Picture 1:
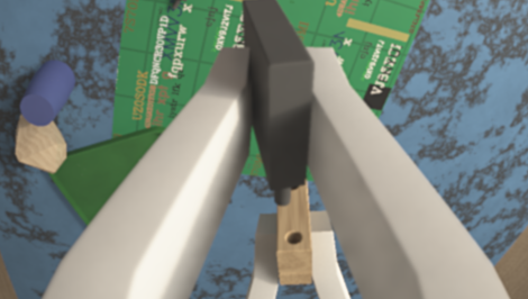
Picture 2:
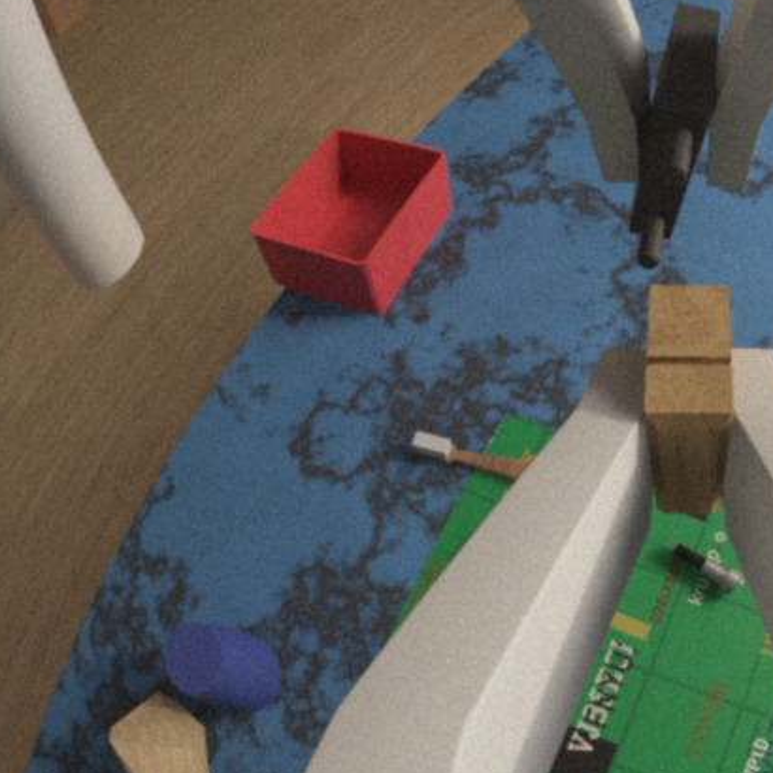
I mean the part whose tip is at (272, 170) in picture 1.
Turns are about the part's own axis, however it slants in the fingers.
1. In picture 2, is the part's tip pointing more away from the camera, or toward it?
Toward
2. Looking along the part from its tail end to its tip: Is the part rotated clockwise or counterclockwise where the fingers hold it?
Counterclockwise
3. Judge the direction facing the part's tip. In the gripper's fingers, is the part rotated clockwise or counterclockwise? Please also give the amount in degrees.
Clockwise, 13°
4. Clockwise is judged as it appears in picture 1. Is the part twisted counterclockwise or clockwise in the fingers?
Counterclockwise
